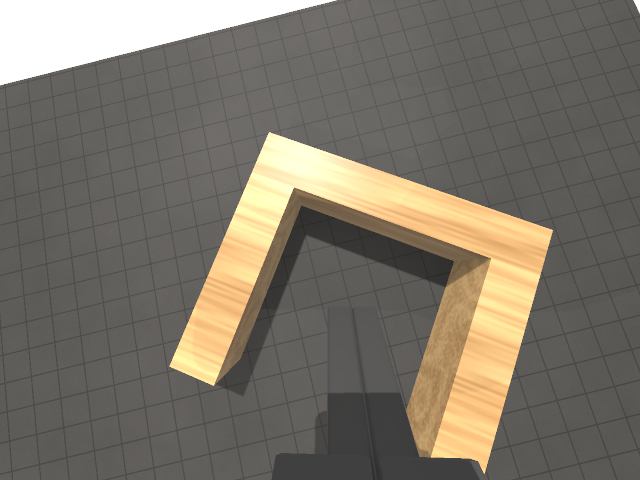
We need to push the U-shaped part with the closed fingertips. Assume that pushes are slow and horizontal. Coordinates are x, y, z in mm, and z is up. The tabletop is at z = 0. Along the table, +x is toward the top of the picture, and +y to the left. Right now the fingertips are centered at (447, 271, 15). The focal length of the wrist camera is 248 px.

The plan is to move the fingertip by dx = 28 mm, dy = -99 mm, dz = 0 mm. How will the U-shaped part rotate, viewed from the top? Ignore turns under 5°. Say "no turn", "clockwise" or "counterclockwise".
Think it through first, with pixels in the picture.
The push goes from (351, 320) to (577, 256).
In the picture, it goes mostly right.
The center of mass is at (367, 268).
The push's line passes below the center of mass.
Pushing right, below the center of mass, turns it counterclockwise.
Answer: counterclockwise
